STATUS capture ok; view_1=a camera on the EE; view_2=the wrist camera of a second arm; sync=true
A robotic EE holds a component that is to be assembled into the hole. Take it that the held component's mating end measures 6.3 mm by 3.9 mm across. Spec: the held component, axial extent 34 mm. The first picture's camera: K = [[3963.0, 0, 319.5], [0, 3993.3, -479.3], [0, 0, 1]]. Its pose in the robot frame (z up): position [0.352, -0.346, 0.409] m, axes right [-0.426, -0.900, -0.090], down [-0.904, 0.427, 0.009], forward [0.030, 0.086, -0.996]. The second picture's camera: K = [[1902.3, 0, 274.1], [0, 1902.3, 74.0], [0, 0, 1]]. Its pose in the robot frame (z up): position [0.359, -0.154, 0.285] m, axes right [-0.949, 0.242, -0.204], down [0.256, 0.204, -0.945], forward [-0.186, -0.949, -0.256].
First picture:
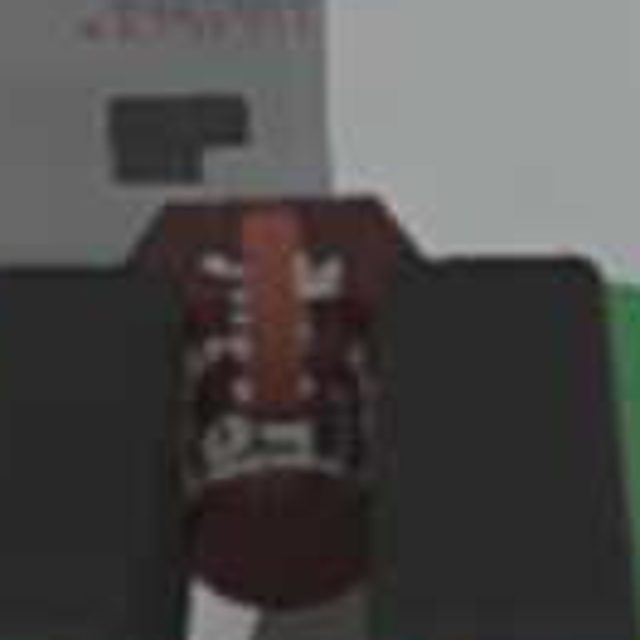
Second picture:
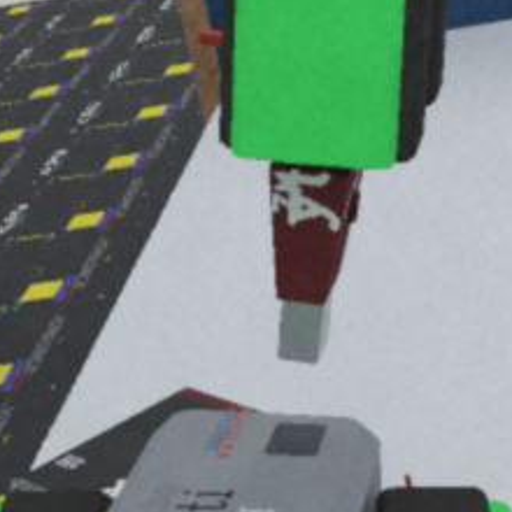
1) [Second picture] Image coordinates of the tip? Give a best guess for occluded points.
[302, 350]

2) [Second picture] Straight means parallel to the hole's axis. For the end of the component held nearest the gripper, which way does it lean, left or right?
right

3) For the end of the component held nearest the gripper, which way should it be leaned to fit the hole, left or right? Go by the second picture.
left

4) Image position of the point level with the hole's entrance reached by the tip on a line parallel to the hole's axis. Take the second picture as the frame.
[303, 418]

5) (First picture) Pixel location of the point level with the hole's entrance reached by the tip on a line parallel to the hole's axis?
[272, 135]

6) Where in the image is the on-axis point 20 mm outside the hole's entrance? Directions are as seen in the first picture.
[159, 285]

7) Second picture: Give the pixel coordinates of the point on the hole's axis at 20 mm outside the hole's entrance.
[291, 225]

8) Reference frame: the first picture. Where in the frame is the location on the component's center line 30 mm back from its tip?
[280, 500]

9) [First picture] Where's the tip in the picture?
[269, 180]

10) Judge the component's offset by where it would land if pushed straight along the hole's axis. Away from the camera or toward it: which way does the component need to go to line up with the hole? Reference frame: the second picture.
toward

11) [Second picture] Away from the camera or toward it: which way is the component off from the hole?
away

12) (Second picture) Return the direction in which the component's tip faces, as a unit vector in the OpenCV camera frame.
[-0.09, 0.98, 0.20]

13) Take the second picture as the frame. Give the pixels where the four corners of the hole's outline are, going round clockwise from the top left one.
[276, 422], [328, 424], [316, 457], [262, 454]

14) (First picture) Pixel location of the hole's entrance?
[178, 139]

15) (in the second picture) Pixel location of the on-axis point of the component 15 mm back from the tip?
[317, 193]

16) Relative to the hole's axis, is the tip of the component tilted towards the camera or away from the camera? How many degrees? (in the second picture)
Towards, 1°

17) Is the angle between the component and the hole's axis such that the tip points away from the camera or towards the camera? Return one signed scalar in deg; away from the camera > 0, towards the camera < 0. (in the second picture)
-1

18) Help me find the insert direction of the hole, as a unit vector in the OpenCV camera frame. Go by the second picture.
[0.02, 0.98, 0.22]

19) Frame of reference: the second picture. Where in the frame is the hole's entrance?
[296, 439]

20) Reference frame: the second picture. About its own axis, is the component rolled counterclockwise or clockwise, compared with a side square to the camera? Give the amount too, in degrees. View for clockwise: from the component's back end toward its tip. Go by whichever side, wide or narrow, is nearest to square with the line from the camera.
Clockwise, 7°

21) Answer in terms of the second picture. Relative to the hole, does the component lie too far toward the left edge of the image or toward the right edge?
It lies too far toward the right edge.

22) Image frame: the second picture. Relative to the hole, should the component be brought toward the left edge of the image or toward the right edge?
It should be brought toward the left edge.

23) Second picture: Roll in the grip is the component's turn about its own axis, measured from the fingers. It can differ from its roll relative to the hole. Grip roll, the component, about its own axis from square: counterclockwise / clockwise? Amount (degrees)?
0°

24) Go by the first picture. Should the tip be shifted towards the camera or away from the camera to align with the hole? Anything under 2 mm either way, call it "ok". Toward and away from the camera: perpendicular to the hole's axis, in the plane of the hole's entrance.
ok
